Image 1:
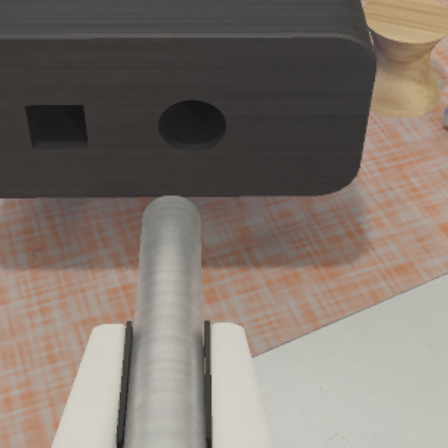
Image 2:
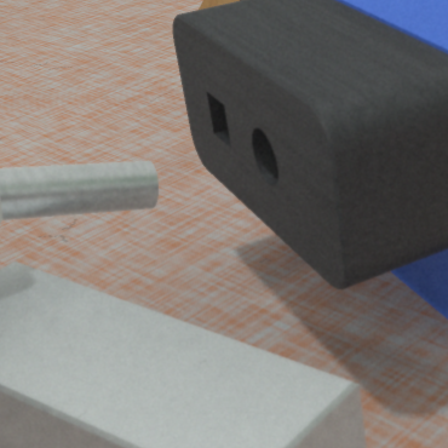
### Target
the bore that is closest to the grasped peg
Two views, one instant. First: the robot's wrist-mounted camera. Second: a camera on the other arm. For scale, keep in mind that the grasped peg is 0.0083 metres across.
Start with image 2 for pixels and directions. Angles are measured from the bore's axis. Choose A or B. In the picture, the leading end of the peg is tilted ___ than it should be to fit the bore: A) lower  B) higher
A
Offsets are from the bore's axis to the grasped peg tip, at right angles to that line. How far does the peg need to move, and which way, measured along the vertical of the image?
1 mm toward the bottom
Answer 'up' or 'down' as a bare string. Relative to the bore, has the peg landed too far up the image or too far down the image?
up
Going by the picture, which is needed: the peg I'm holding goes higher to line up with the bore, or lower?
lower
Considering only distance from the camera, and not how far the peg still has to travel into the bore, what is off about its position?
It is too far from the camera
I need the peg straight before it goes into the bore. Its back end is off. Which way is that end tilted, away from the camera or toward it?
Toward the camera.
